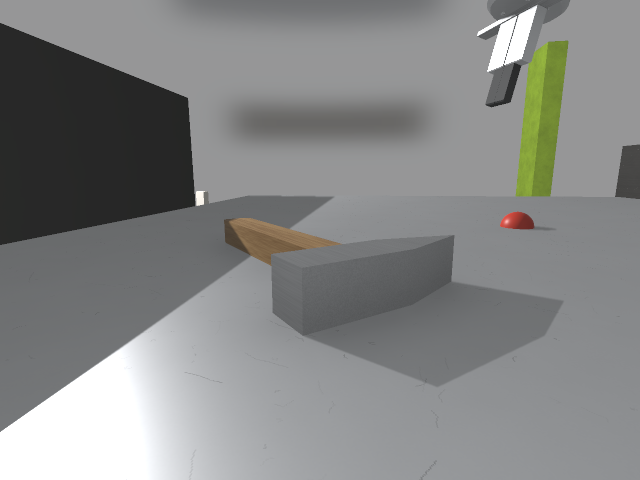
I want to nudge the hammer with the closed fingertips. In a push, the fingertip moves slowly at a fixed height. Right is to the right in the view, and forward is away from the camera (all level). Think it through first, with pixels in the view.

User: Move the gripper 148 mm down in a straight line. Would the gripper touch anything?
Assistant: Path of the gripper's tip: [497, 104] to [485, 240]
Height above the table: 142 mm to -6 mm
After 142 mm, a finger hits the table at [489, 235].
Answer: Yes
